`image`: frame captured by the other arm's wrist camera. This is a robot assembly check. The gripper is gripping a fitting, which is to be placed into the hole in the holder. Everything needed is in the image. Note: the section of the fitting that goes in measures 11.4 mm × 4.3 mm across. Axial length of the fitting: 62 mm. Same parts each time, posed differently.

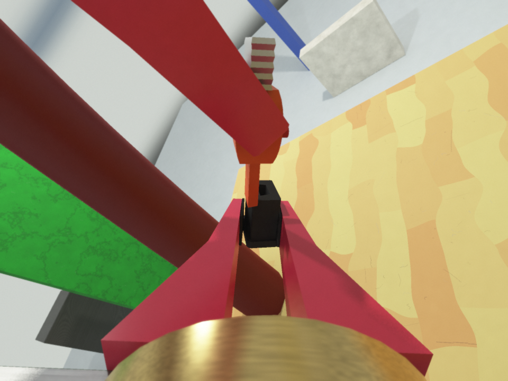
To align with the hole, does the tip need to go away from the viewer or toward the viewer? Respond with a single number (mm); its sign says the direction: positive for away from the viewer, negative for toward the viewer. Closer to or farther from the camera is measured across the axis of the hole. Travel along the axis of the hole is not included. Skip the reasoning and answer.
13
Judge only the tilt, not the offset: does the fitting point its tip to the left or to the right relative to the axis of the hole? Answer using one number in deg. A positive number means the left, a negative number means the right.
-1

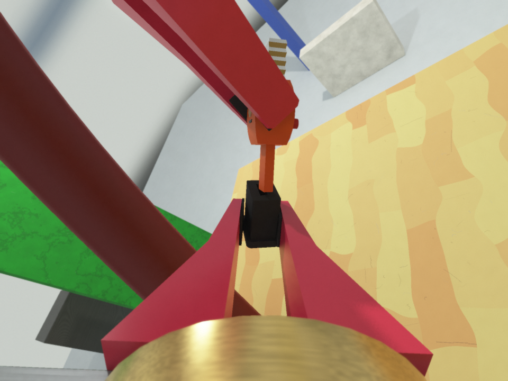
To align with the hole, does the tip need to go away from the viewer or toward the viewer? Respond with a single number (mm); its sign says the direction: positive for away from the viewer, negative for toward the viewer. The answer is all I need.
5
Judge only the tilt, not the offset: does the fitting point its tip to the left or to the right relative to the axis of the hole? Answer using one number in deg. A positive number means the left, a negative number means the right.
-3

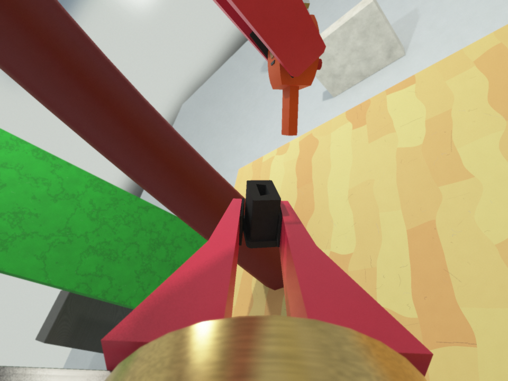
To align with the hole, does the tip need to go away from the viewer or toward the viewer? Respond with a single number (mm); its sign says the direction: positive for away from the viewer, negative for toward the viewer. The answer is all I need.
-9
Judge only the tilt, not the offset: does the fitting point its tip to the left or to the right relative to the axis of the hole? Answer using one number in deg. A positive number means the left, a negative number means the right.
-5

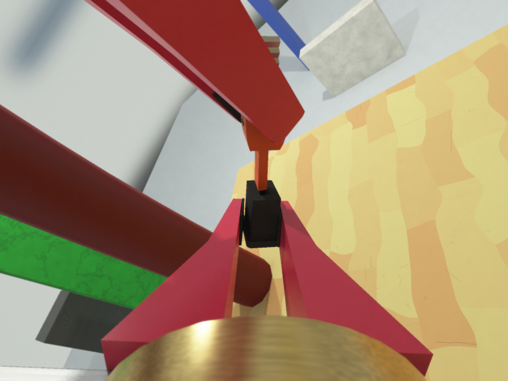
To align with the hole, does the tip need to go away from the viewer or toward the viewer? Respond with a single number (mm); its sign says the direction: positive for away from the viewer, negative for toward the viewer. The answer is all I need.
-1
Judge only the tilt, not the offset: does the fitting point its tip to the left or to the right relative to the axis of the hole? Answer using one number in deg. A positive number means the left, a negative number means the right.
-3

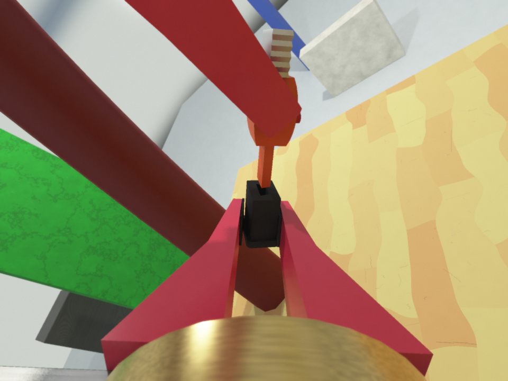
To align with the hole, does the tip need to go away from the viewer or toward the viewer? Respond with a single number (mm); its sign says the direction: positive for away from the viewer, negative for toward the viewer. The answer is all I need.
0
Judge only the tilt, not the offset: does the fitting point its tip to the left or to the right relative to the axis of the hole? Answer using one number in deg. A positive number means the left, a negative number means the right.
0

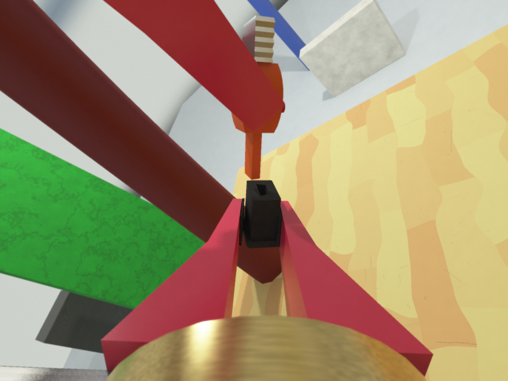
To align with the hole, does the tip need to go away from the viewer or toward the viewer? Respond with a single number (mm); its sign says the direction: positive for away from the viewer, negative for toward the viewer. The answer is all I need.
1
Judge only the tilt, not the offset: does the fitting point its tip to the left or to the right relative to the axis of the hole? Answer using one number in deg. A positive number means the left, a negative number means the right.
-2

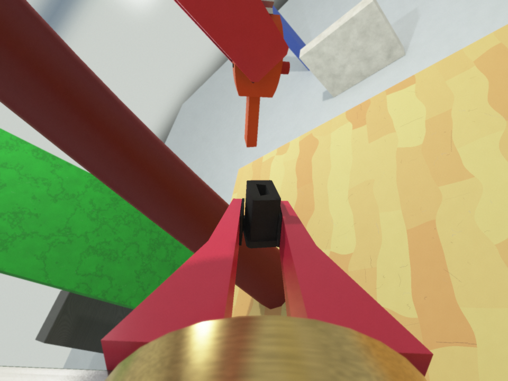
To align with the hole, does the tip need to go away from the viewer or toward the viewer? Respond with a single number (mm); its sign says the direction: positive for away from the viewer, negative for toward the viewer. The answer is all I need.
2
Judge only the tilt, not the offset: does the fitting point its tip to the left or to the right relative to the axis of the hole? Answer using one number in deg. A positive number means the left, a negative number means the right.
0
